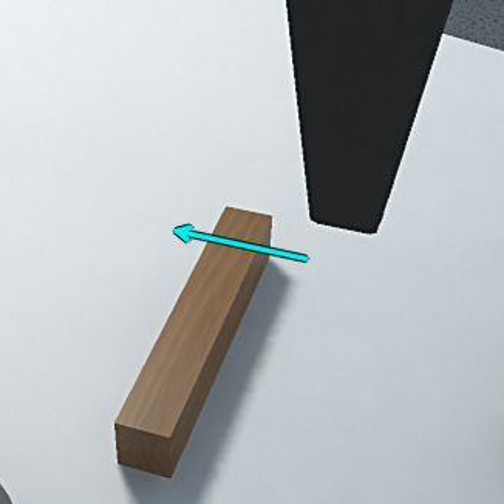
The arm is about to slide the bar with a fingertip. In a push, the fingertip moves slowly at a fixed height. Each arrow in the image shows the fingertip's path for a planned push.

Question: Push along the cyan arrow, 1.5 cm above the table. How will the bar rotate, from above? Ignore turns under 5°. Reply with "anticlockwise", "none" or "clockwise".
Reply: anticlockwise
